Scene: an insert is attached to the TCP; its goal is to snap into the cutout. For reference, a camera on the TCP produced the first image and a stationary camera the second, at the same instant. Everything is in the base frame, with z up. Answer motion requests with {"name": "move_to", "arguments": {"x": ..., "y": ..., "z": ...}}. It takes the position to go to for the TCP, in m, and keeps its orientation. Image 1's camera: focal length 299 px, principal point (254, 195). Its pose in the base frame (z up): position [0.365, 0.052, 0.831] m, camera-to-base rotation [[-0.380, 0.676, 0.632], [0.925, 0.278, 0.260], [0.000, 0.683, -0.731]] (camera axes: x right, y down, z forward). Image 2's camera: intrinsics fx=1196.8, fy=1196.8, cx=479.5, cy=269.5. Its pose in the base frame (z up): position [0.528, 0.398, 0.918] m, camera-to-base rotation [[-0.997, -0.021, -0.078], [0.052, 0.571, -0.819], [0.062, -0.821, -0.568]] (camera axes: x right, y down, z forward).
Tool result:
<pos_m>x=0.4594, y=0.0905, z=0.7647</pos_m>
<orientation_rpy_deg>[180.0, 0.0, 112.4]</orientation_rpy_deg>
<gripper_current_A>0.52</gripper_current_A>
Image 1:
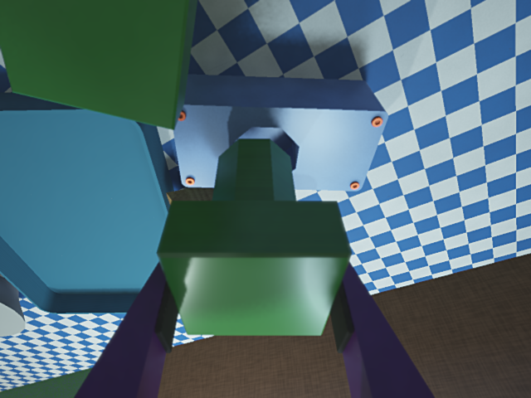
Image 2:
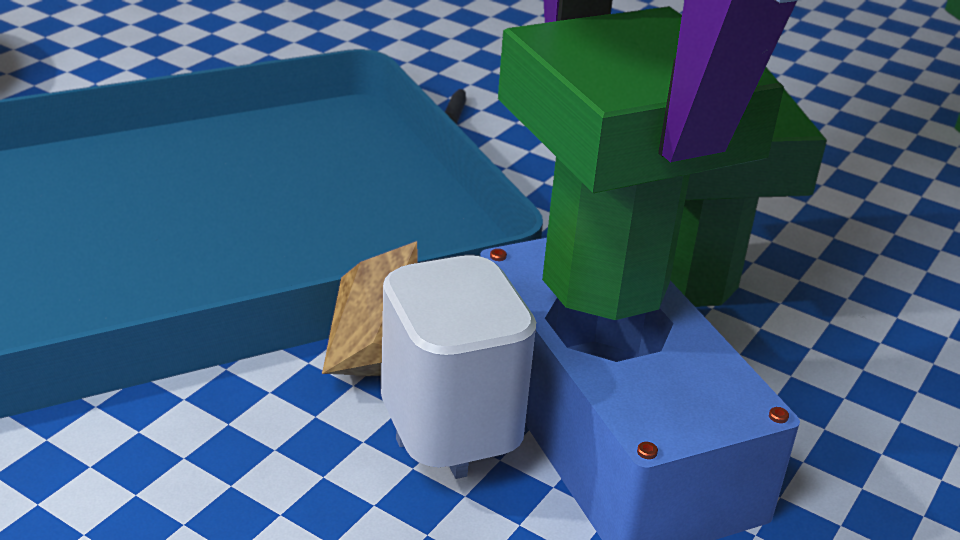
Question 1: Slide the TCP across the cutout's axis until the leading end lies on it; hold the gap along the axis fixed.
{"name": "move_to", "arguments": {"x": 0.4578, "y": 0.0962, "z": 0.7647}}
